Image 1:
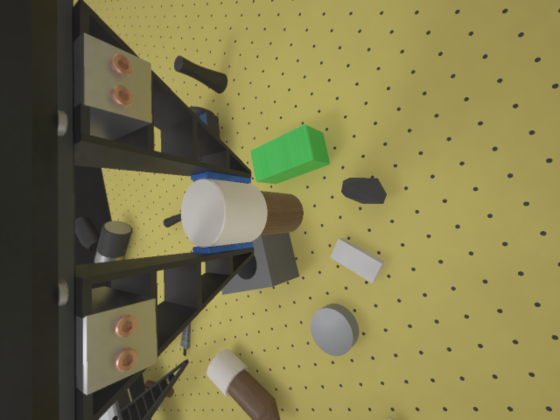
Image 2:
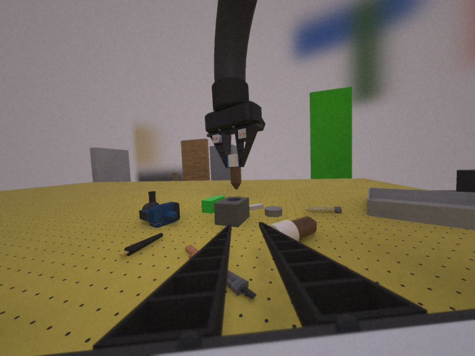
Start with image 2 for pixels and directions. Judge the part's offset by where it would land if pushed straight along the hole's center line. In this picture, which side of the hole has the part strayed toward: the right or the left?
It has strayed toward the right.
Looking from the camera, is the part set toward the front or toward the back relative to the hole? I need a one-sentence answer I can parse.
It is set toward the back.
